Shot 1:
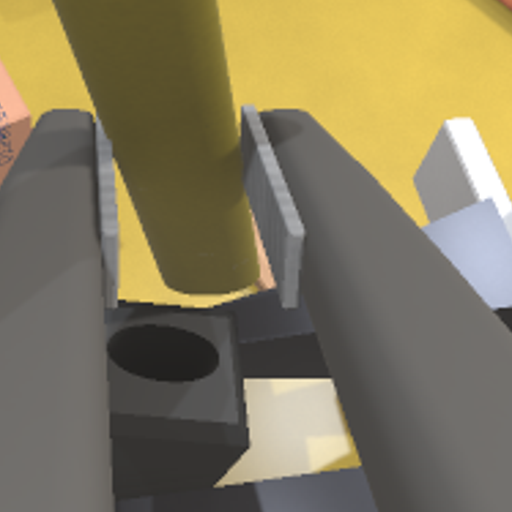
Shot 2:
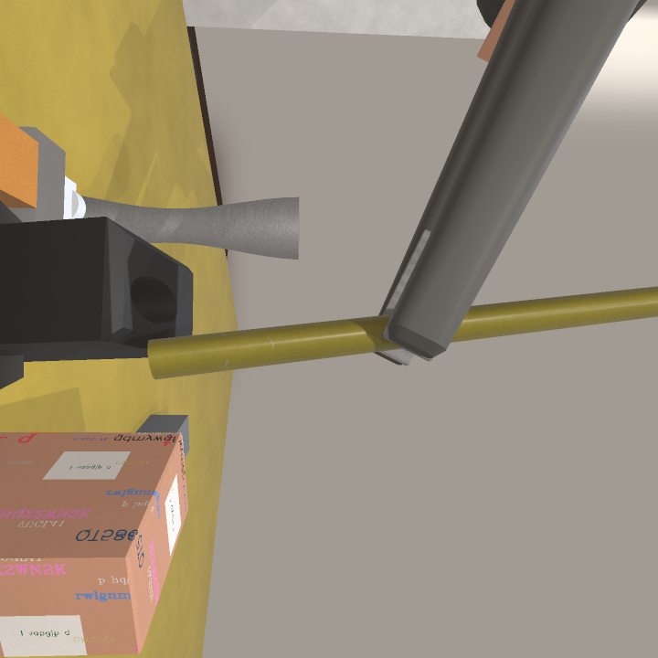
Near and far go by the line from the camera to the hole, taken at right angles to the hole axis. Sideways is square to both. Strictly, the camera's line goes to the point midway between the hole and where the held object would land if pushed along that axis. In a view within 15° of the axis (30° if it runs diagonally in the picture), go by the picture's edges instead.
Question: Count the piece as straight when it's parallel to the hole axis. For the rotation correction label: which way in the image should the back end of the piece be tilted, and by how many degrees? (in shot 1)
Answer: Right, 14°
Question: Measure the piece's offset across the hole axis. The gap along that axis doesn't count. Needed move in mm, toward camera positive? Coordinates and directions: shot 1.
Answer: 11.9 mm
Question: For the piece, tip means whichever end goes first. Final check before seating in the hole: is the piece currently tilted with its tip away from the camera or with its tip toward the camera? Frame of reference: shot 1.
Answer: It is tilted with its tip 18° away from the camera.
